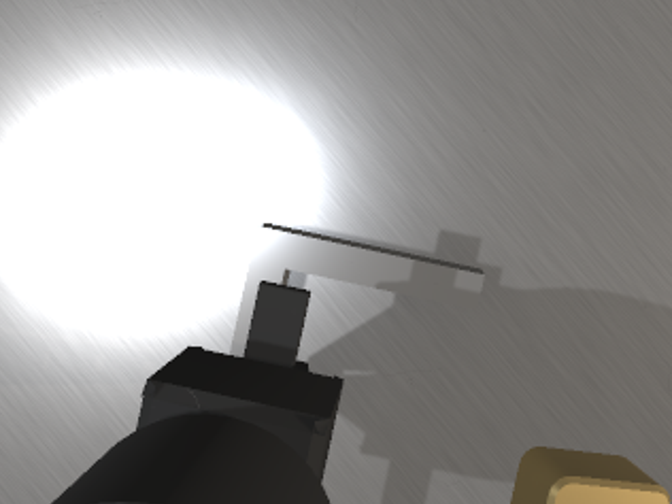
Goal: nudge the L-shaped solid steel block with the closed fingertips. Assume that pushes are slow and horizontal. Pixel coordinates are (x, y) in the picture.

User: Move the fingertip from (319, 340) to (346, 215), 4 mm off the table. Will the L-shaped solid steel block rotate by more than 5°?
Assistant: No.
